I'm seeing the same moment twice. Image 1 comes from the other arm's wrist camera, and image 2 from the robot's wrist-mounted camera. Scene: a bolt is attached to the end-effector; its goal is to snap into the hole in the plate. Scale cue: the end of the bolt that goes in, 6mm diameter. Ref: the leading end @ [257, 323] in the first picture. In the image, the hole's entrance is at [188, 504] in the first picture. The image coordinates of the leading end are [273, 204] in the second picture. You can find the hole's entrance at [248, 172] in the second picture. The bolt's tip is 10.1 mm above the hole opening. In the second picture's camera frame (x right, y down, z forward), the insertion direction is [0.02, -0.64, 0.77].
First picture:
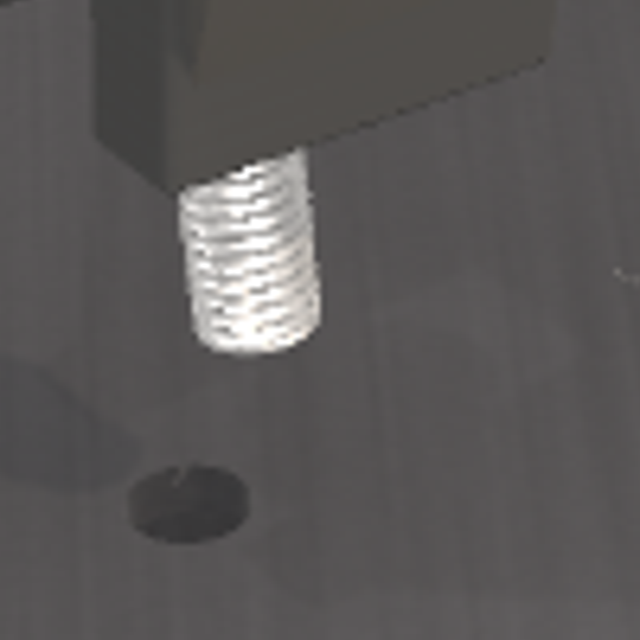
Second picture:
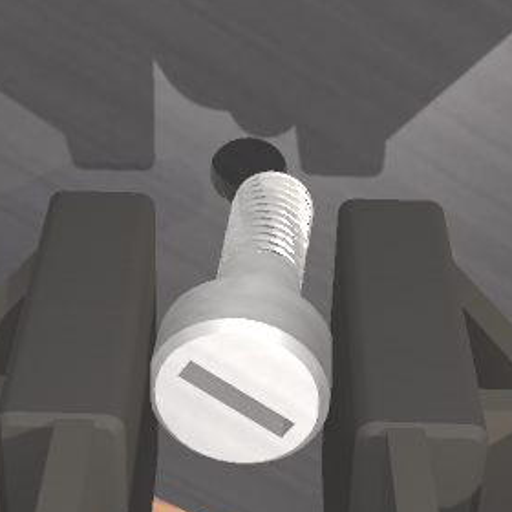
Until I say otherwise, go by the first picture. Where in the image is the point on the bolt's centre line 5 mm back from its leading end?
[247, 228]
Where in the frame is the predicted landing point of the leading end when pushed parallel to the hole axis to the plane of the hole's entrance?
[265, 498]
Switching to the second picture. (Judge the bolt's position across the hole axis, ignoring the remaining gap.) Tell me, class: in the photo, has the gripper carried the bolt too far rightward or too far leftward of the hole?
It has carried it too far rightward.
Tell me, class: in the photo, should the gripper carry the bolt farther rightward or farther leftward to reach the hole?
It should carry it farther leftward.
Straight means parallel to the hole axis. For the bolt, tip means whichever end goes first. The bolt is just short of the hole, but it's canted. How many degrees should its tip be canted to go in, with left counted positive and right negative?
+6°
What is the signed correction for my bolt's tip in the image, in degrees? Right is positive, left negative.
-6°
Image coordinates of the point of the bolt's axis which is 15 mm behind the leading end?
[251, 324]
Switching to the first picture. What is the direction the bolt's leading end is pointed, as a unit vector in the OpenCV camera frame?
[0.15, 0.77, 0.62]
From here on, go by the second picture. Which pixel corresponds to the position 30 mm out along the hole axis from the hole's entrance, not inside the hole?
[242, 408]
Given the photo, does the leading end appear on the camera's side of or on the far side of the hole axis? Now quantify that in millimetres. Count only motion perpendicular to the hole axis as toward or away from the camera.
3 mm to the camera's side
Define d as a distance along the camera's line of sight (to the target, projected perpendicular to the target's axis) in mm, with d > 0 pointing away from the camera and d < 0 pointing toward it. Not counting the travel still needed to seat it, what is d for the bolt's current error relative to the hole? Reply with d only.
-3
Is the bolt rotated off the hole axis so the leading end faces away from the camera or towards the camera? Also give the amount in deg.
0°
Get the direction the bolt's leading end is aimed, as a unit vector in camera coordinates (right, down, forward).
[0.12, -0.64, 0.76]
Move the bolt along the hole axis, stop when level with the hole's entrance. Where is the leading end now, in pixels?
[273, 137]
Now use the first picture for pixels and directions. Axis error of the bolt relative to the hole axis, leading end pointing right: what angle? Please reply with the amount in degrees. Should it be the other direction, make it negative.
3
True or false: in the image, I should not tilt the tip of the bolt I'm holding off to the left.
False
